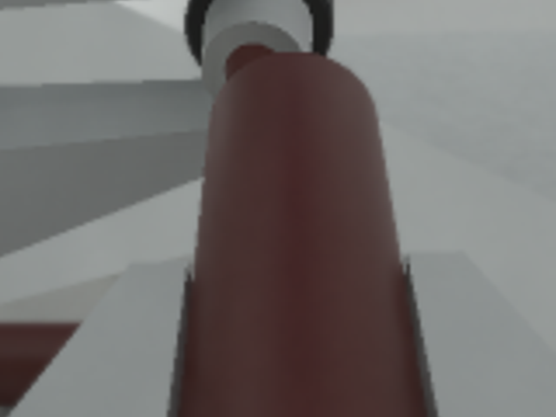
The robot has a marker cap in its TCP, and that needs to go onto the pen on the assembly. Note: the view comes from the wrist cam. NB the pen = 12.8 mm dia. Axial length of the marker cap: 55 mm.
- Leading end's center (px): x=293, y=126
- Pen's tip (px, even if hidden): x=250, y=100
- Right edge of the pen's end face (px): x=268, y=101
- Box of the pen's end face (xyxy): [231, 83, 268, 116]
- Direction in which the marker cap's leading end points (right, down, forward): [-0.03, -0.34, 0.94]
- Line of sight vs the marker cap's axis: 29°
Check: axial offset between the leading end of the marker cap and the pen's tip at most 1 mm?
Yes
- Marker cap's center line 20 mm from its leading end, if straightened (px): x=288, y=240
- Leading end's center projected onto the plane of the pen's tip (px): x=293, y=124
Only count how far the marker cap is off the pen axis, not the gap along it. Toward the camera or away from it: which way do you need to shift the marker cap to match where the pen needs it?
Toward
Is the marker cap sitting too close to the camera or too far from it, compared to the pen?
Too far
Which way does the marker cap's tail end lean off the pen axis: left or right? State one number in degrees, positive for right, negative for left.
2
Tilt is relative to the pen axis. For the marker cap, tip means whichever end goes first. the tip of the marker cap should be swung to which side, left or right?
right
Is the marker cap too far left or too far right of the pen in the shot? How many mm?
Right, 4.7 mm
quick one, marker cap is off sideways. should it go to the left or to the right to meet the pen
to the left
